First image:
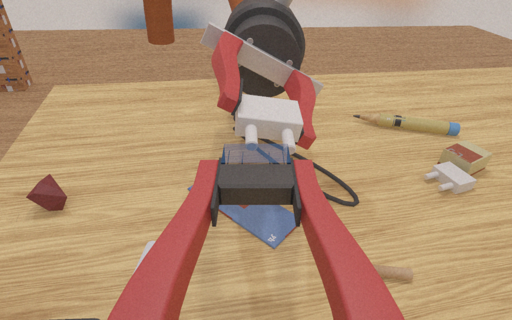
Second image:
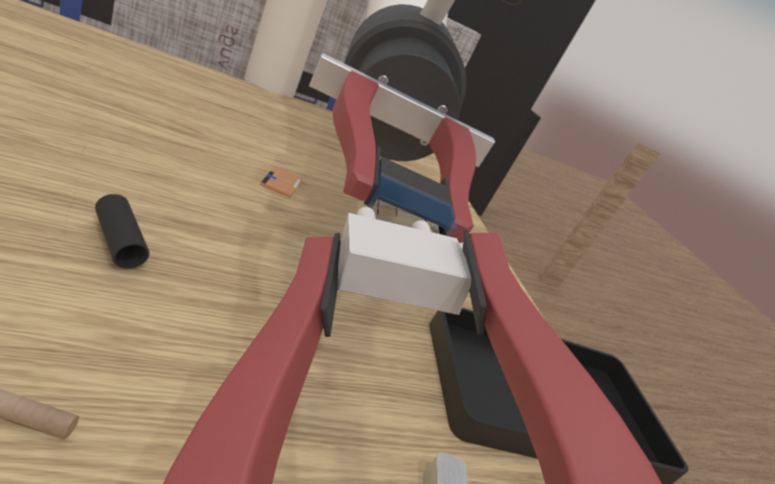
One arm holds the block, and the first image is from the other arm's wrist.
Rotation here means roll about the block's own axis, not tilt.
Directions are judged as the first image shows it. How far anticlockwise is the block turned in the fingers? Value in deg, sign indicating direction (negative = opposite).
19

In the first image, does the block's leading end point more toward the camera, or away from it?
toward

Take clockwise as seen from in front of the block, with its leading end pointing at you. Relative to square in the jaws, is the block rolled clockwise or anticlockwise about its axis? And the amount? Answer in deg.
anticlockwise, 19°

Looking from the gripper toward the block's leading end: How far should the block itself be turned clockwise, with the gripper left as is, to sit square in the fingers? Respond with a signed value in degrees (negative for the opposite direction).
-19

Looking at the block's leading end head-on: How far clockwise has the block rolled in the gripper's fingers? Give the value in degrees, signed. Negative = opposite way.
-19
